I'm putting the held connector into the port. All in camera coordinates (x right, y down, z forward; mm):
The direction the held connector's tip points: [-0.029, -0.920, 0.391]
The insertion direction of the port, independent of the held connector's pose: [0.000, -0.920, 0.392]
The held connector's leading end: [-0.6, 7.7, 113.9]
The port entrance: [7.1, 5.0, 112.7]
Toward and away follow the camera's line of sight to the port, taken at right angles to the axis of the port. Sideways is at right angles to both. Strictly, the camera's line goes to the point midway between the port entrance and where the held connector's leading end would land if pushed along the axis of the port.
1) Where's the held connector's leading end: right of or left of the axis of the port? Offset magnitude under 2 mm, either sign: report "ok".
left

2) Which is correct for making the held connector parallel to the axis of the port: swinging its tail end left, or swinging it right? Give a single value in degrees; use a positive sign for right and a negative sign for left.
-2

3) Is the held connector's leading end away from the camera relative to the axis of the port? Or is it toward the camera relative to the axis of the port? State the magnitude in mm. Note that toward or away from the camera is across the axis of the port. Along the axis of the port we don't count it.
away, 2 mm
